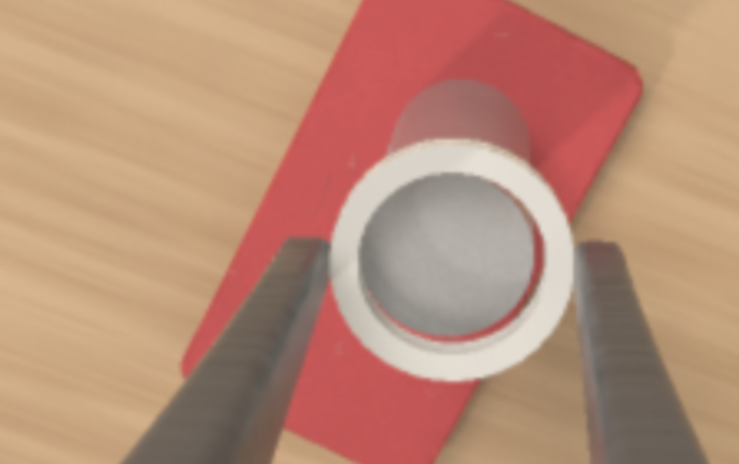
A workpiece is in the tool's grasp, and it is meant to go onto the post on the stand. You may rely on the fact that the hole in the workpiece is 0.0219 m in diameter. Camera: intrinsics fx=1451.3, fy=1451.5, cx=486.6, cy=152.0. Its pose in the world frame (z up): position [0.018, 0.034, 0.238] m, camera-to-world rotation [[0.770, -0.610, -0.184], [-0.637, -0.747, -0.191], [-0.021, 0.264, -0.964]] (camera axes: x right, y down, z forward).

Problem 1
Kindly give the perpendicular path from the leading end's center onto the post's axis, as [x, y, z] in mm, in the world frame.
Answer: [-1.3, -0.1, 0.0]
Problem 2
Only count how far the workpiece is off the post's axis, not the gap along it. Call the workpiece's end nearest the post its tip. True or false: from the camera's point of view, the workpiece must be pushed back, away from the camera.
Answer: True
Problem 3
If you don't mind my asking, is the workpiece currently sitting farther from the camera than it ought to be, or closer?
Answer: closer
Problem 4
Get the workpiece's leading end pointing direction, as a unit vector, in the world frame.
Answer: [-0.06, -0.02, -1.00]
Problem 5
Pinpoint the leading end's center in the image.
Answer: (452, 254)
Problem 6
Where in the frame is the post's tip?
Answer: (445, 255)
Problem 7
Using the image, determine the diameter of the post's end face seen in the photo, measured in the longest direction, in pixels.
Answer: 175
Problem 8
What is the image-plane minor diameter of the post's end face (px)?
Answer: 164
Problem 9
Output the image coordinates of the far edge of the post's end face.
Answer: (434, 335)
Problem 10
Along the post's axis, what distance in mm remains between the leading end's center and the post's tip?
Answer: 2.4 mm
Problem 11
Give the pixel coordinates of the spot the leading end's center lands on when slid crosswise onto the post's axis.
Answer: (445, 261)
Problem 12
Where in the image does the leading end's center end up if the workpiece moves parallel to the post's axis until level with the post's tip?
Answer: (453, 248)
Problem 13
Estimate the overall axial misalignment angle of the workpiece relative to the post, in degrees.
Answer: 4
